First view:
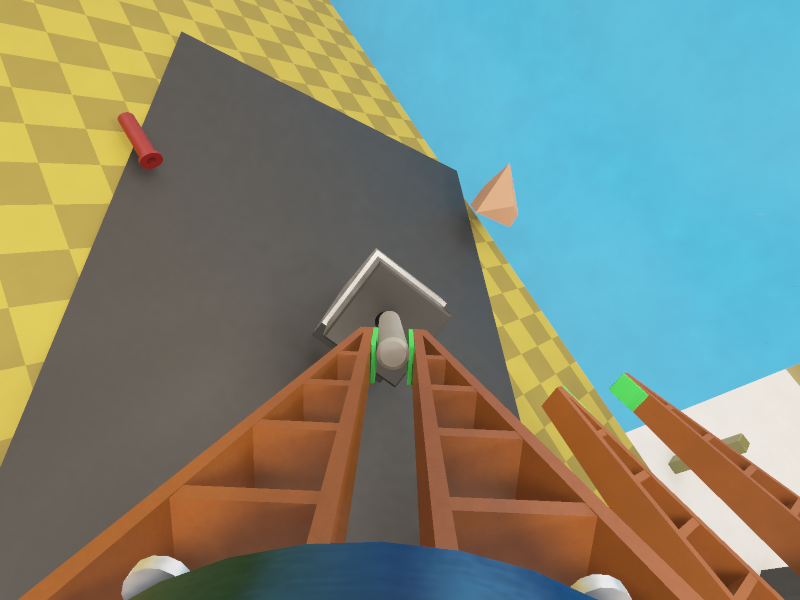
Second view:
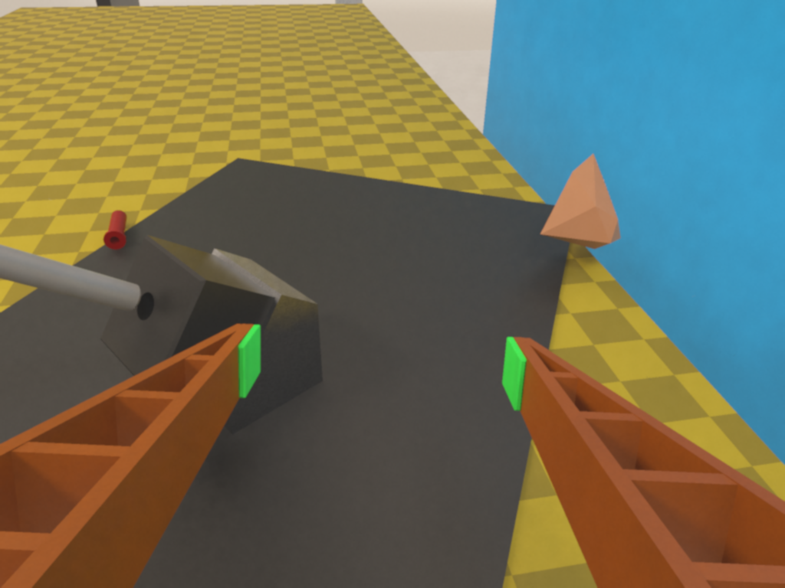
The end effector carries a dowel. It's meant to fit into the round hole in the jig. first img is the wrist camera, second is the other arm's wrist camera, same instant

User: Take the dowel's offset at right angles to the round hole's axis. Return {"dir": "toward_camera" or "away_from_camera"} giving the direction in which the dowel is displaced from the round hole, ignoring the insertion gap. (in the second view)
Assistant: {"dir": "toward_camera"}

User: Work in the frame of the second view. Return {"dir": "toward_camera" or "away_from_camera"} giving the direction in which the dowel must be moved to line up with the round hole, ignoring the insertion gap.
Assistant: {"dir": "away_from_camera"}

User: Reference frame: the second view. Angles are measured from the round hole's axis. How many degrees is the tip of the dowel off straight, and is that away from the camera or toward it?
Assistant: 4°, toward the camera

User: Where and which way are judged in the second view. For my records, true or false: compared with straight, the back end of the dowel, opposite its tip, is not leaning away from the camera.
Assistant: False

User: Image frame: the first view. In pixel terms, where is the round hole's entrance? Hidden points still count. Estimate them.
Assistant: [385, 322]

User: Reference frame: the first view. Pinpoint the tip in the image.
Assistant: [389, 321]

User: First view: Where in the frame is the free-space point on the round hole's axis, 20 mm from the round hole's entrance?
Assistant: [388, 332]

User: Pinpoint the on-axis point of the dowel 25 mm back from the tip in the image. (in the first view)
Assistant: [390, 328]

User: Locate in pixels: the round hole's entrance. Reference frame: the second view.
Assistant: [145, 306]

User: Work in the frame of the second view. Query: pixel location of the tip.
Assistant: [134, 298]

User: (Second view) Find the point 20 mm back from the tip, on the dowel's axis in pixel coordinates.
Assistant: [77, 282]

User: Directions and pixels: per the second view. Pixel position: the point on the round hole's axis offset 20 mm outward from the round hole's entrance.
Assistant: [91, 296]

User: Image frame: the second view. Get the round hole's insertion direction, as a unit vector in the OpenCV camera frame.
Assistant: [0.57, 0.19, 0.80]

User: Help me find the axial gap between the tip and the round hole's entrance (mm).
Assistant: 5.2

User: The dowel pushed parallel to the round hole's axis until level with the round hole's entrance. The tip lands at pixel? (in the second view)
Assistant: [148, 301]

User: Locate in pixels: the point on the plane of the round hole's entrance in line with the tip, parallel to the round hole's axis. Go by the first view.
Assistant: [388, 318]

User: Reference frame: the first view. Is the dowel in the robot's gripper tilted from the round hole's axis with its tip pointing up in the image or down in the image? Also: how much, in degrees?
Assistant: 5° down

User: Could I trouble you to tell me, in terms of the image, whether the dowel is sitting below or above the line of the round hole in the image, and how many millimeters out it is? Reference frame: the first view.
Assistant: Above, 1.6 mm

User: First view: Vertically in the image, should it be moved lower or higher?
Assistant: Lower
